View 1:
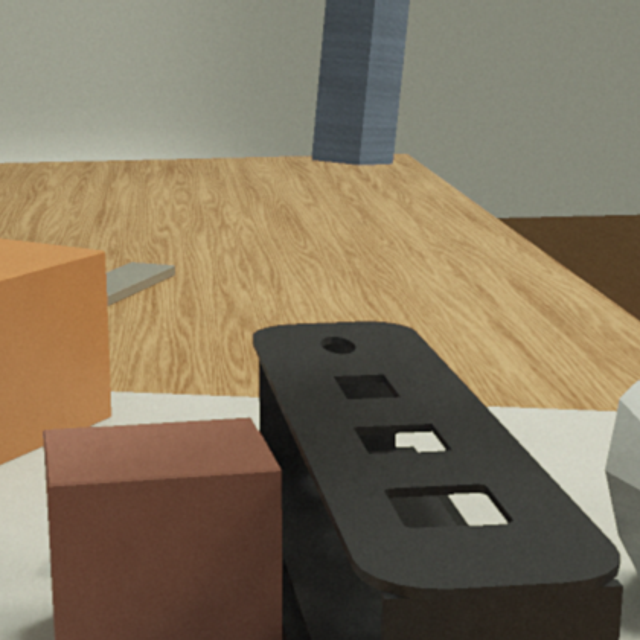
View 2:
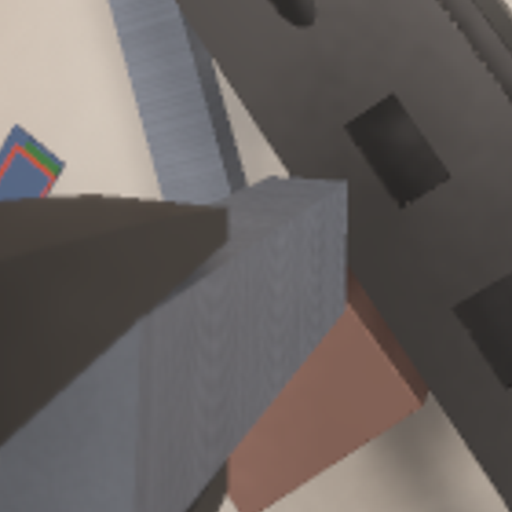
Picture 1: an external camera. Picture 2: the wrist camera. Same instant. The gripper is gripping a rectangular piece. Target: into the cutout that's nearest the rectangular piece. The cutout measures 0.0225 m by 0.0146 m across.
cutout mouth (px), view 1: [366, 386]
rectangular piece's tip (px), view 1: [352, 162]
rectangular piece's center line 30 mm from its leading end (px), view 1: [364, 45]
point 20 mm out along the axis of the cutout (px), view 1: [367, 316]
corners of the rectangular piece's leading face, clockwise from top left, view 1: [311, 160], [346, 158], [393, 164], [359, 165]
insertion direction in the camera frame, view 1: [0.02, 0.96, 0.27]
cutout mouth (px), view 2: [396, 151]
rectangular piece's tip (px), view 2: [307, 242]
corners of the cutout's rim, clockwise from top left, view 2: [342, 126], [393, 92], [452, 176], [399, 210]
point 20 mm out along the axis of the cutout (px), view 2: [377, 170]
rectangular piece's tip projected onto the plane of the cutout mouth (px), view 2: [383, 165]
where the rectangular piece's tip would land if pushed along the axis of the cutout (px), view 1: [350, 388]

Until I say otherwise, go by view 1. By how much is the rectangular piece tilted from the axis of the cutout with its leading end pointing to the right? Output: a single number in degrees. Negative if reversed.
-5

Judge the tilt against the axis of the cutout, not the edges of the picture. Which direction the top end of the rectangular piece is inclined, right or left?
It is inclined to the right.

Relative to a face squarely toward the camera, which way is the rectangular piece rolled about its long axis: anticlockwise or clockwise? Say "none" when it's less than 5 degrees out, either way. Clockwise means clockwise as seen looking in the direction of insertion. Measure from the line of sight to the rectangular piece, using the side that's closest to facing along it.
clockwise

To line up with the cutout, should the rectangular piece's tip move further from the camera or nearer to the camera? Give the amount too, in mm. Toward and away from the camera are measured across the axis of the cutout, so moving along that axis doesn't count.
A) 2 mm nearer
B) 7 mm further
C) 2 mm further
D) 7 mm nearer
C

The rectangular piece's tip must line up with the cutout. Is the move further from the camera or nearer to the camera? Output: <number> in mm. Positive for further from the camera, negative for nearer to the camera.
2

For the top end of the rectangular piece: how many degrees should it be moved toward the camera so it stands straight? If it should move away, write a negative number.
+4°

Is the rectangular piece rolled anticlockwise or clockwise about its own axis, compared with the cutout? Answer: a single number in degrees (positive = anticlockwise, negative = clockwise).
-36

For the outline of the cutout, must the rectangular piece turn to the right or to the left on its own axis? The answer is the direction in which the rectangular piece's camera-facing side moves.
right

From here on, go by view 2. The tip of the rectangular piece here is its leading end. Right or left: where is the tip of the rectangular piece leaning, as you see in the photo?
left

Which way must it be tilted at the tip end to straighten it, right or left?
right
